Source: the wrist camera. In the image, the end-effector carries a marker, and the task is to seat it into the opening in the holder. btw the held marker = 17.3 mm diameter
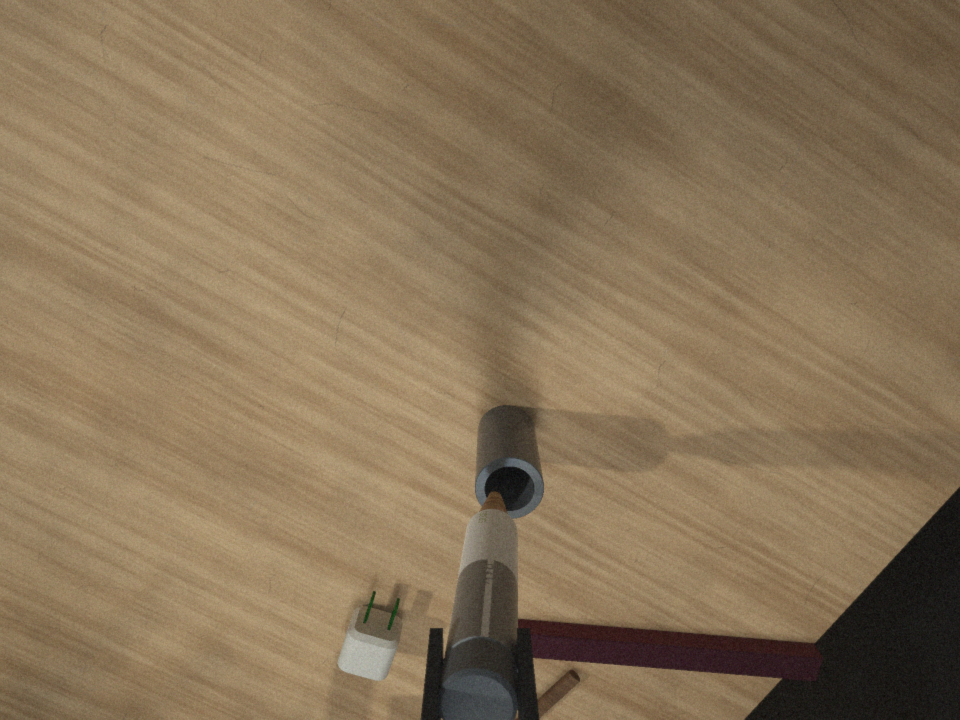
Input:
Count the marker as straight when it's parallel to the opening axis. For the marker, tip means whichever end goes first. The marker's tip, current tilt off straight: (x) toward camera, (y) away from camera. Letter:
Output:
y
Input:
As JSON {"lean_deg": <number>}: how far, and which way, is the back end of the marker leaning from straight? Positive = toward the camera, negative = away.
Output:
{"lean_deg": 6}
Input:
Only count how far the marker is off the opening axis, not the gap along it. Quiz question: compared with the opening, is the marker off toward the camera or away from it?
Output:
Toward it
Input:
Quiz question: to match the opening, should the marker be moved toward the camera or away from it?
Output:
Away from it
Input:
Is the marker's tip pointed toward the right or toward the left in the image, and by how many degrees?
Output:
Toward the right, 2°
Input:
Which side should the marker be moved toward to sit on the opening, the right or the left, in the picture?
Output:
right
